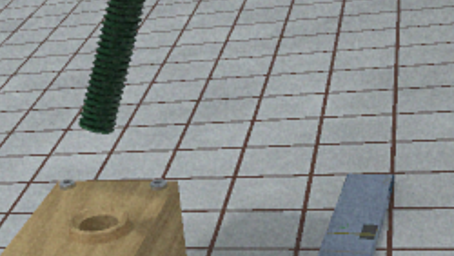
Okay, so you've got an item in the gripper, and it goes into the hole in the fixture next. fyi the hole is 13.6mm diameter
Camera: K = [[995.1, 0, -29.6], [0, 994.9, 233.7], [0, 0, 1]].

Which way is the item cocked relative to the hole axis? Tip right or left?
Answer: Left

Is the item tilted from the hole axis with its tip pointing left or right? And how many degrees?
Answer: Left, 21°

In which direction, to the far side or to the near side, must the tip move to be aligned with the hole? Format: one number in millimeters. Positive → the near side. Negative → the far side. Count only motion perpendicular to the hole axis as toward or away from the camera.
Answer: -3

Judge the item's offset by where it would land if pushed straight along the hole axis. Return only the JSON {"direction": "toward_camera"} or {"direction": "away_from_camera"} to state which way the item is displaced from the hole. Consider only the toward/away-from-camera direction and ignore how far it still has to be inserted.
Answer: {"direction": "toward_camera"}
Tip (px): (95, 128)
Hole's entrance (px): (97, 219)
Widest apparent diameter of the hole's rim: 40 px
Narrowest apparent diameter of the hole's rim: 18 px
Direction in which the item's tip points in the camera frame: [-0.18, 0.90, 0.39]
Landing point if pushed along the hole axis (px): (110, 220)
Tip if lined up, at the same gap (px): (82, 127)
